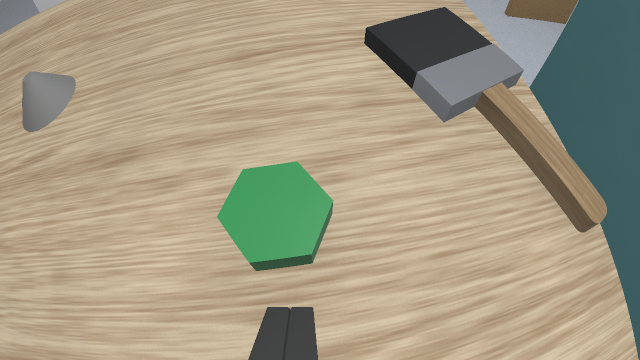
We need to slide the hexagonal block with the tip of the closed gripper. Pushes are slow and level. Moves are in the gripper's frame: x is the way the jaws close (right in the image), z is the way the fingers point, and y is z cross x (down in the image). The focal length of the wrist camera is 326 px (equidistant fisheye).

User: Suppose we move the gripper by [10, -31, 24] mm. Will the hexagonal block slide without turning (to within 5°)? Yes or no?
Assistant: No

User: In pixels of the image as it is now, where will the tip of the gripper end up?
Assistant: [318, 213]

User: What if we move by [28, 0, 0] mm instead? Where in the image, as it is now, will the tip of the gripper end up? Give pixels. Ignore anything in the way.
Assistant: [373, 318]
